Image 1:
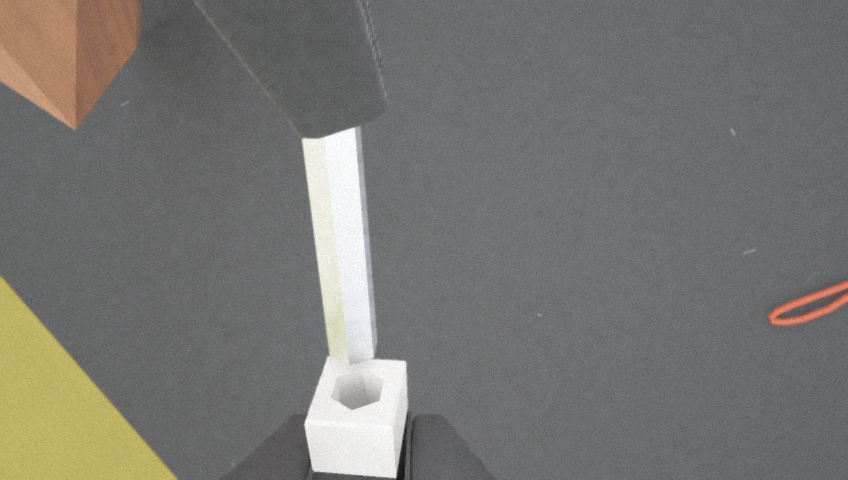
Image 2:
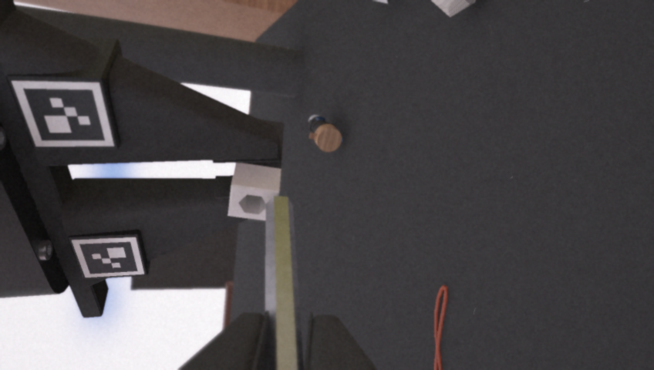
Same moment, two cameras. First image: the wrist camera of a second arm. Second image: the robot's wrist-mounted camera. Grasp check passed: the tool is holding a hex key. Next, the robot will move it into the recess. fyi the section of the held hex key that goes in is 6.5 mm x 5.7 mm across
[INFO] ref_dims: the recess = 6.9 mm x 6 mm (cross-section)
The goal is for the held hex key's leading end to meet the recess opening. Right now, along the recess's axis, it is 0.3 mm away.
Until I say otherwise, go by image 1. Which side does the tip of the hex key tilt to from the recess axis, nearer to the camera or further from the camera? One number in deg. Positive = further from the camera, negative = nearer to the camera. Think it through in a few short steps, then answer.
Tip at (354, 351)
20 mm back along its center line: (340, 213)
If it were straight, that would be at (340, 218)
The difference has a component of 5.9 px further from the camera
At about 4.23 px/mm, that's 5.9 / 4.23 = 1.4 mm
Its back end leans asin(1.4 / 20) = 4° that way, so its tip points nearer to the camera
So: -4
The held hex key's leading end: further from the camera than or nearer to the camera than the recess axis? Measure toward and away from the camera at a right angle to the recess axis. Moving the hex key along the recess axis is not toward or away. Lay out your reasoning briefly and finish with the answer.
Image 1: tip at (354, 351), recess at (357, 388)
Image 2: tip at (279, 204), recess at (252, 204)
Let g be the gap along the axis, d the offset away from image 1's camera, and s the offset to the right in image 1
s ≈ 0.0 mm
In image 1 it looks 4.8 mm out along the axis: 0.7 g + 0.71 d = 4.8
In image 2 it looks 6.1 mm across the axis (right is positive): 0.97 d + 0.26 s = 6.1
Solving: g = 0.5 mm, d = 6.3 mm
So: further
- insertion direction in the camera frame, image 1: [0.01, 0.85, 0.52]
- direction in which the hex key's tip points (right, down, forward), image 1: [0.03, 0.88, 0.47]
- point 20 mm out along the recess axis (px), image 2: (244, 270)
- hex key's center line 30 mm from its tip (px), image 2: (282, 310)
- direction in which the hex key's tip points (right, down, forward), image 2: [-0.10, -0.64, 0.76]
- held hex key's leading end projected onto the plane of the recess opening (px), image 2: (279, 203)
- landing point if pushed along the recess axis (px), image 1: (354, 353)
